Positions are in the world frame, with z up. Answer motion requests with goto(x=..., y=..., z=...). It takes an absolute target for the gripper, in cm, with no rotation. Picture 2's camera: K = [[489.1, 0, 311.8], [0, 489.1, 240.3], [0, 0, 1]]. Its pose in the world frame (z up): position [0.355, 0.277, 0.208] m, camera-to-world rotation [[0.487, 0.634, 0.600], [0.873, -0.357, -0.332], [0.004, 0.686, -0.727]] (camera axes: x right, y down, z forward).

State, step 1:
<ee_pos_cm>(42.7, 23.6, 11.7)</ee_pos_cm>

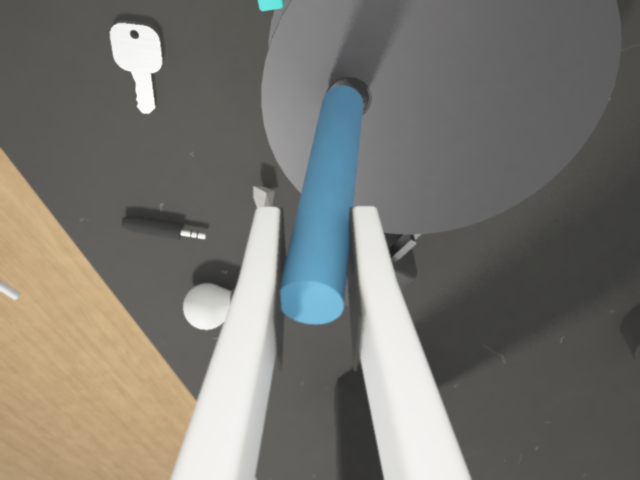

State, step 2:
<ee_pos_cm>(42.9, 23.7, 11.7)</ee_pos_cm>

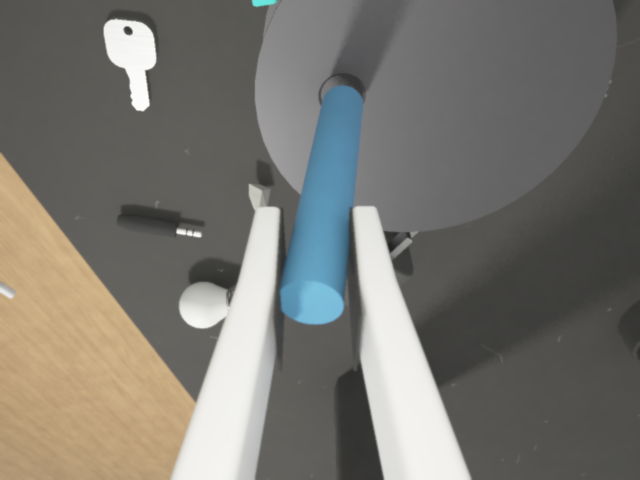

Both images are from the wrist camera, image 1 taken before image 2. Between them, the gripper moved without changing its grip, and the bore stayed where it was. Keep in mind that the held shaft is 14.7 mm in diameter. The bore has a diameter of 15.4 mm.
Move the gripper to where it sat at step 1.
goto(x=42.7, y=23.6, z=11.7)
